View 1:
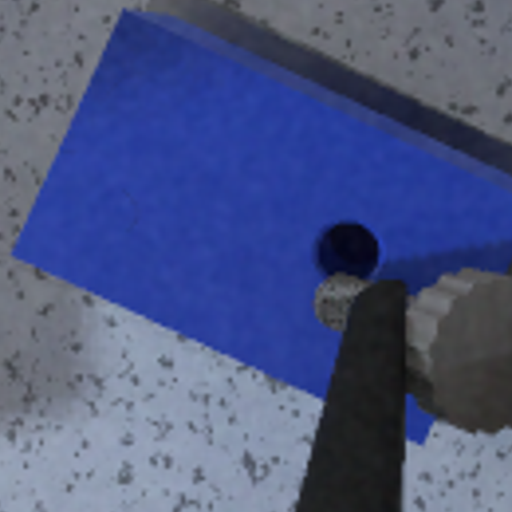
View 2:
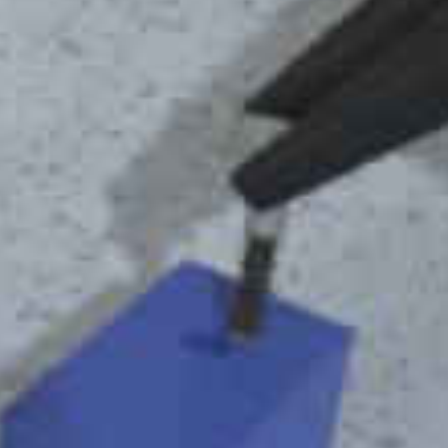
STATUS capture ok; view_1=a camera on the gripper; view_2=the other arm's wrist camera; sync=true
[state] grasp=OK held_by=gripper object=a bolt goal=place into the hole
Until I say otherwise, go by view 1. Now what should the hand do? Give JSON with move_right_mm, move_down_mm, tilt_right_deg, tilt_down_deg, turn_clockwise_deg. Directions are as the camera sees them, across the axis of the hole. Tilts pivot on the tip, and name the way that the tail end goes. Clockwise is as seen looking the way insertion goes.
{"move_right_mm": 0.7, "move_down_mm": -3.2, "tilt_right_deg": -31, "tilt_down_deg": -2, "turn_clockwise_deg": 0}
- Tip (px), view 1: x=337, y=301
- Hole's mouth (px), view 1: x=348, y=253
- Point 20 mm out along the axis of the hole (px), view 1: x=327, y=293
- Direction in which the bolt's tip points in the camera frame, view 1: [-0.53, -0.11, 0.84]
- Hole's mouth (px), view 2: x=208, y=339
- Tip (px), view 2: x=243, y=339
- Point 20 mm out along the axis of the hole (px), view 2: x=234, y=155
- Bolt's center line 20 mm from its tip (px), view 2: x=283, y=127
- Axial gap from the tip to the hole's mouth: 1.1 mm
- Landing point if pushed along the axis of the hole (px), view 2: x=241, y=348
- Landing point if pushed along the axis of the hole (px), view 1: x=338, y=298
